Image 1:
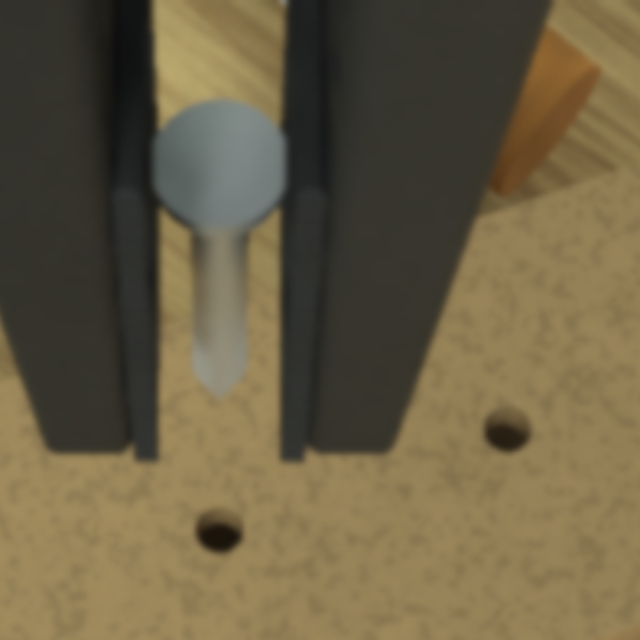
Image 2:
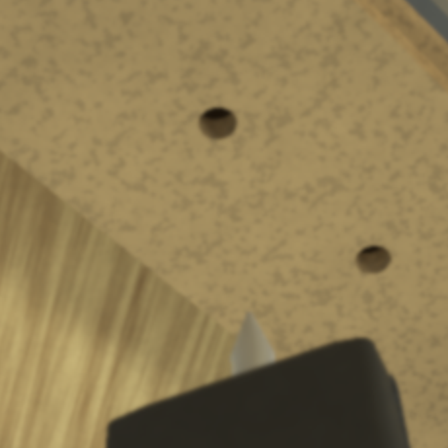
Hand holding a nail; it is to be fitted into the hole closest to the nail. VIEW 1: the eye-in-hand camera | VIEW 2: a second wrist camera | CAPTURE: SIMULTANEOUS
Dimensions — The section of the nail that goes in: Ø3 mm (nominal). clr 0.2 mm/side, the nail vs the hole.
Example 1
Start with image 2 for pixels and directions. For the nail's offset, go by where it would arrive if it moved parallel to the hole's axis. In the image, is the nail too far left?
No
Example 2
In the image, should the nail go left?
Yes
